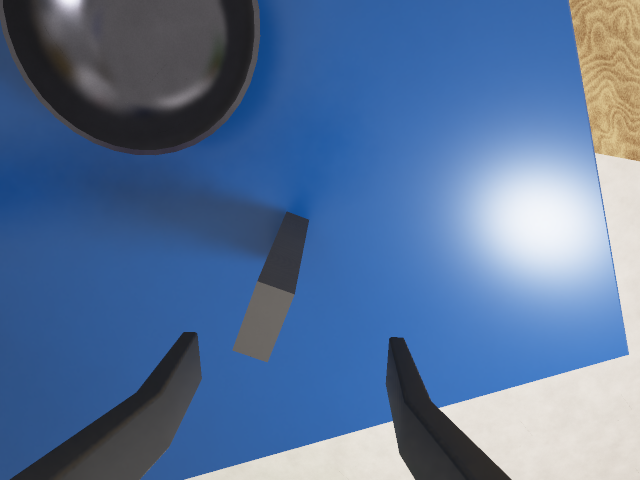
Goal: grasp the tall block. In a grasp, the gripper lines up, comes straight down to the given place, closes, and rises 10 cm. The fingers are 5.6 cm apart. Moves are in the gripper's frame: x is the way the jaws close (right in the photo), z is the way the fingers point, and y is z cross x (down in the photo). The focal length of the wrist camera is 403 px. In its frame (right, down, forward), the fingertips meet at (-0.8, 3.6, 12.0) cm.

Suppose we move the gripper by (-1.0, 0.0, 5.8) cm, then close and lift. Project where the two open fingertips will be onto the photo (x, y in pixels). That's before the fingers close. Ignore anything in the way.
(217, 276) and (346, 279)

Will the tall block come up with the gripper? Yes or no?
No
